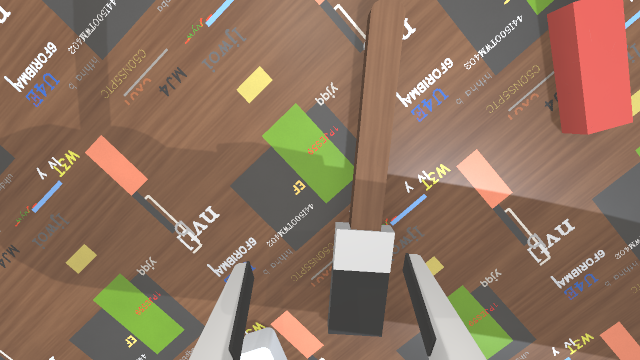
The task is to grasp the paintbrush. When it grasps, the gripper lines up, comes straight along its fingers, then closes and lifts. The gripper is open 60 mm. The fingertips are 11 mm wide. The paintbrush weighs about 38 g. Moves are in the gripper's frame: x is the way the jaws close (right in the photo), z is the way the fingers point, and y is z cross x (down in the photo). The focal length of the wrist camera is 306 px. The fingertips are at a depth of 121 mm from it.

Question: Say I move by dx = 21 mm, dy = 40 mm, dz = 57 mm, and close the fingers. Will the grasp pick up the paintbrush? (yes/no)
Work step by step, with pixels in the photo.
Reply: Open fingertips: (311, 232) and (408, 227)
Their height above the table: 4 mm
Way in: clear.
The fingers overlap it by 12 mm from their tips.
Width at the pads: 35 mm
Once gripped, the pads press on it about 5° from head-on.
Weight: about 38 g
Center of mass: (366, 208)
The pads can hold that.
Answer: yes
